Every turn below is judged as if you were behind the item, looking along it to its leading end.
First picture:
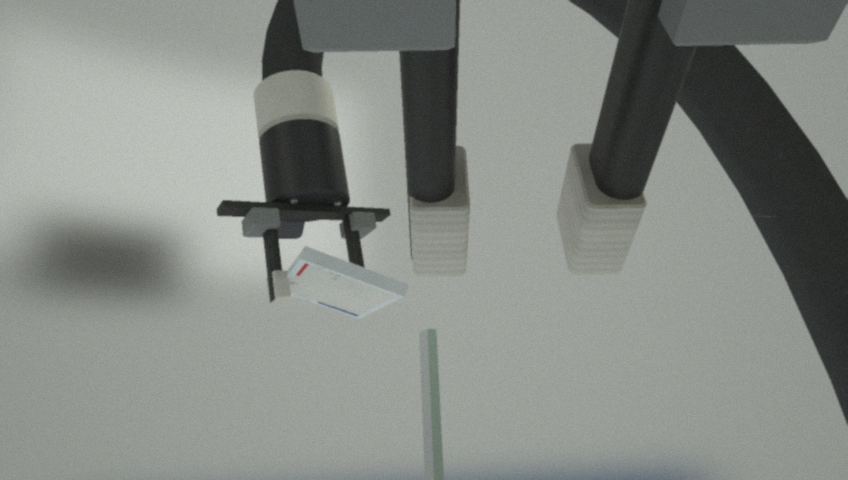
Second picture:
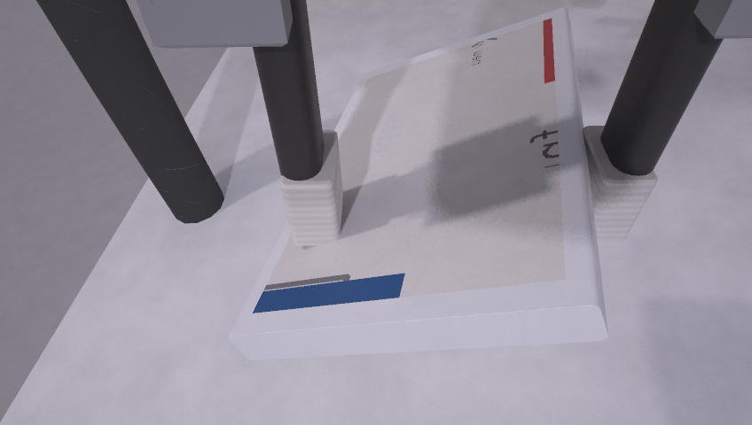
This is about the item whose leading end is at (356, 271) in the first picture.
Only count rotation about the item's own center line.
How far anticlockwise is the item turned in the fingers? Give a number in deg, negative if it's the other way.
24.3
